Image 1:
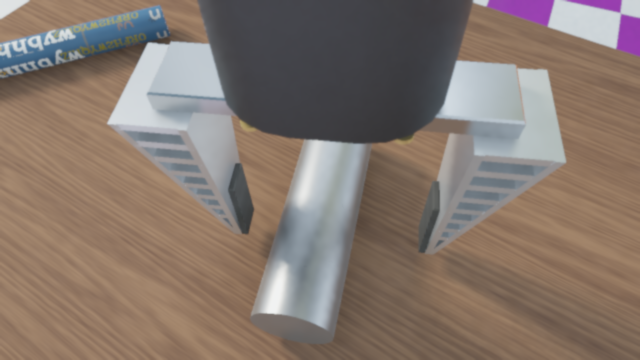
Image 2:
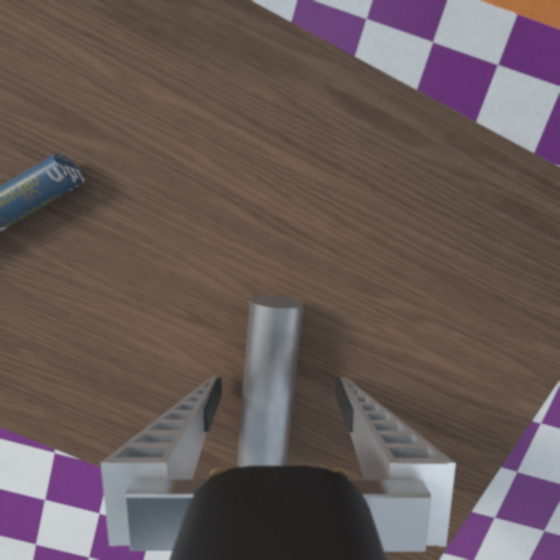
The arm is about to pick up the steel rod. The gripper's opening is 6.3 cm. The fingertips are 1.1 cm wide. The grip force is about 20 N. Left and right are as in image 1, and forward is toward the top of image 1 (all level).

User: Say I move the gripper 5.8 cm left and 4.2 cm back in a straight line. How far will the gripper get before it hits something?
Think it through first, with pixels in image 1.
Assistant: Path of the gripper's tip: [333, 230] to [158, 347]
Height above the table: 0.8 cm to 0.8 cm
After 3.4 cm, a finger hits the steel rod at [346, 271].
Answer: About 3.4 cm
